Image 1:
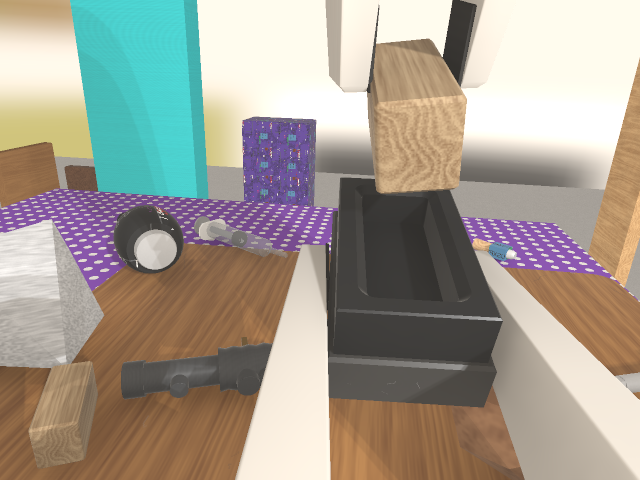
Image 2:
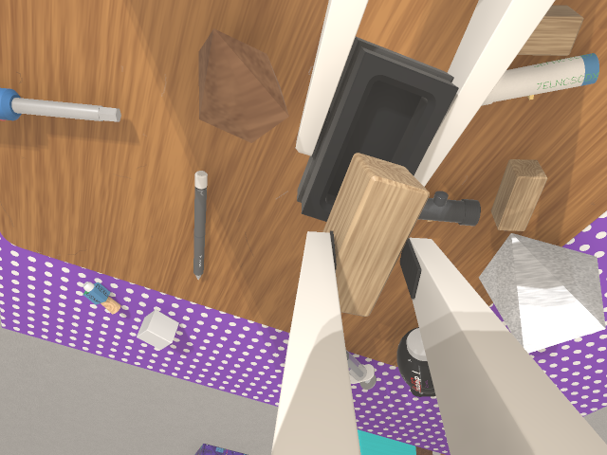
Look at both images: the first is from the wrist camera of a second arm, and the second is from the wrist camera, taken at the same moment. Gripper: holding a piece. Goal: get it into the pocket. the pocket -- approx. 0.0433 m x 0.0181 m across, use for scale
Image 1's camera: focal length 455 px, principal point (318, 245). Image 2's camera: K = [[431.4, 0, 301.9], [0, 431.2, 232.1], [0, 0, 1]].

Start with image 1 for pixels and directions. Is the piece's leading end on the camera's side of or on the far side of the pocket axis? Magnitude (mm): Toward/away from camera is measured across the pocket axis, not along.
Far side, 18 mm
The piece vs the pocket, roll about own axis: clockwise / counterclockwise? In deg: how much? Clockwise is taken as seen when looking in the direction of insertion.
0°
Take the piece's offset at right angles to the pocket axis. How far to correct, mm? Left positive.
-2 mm
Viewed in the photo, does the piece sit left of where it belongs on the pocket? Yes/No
Yes
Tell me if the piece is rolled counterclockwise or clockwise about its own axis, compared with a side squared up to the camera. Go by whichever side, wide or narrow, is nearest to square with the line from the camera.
Counterclockwise
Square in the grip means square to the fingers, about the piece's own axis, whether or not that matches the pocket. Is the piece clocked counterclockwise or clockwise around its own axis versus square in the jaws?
Clockwise
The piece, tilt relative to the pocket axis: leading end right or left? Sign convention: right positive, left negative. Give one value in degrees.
+7
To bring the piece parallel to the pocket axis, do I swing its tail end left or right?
Right
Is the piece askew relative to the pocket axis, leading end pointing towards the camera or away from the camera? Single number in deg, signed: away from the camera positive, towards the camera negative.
+5
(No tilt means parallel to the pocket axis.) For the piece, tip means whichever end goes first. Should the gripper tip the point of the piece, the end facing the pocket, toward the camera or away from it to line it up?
Toward the camera
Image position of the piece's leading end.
(406, 149)
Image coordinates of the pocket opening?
(403, 232)
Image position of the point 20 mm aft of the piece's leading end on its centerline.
(407, 66)
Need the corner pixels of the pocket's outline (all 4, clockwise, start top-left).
(362, 187), (429, 190), (462, 295), (368, 290)
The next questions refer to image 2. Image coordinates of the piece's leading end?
(353, 221)
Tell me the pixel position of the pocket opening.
(374, 156)
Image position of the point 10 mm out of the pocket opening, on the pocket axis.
(378, 167)
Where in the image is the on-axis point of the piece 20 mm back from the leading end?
(370, 254)
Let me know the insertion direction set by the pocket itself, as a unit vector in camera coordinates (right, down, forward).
[0.02, -0.50, 0.87]
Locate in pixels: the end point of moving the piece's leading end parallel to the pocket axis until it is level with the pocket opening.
(350, 202)
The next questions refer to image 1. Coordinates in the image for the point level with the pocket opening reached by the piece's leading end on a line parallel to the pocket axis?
(399, 195)
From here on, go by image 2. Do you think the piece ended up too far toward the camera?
No
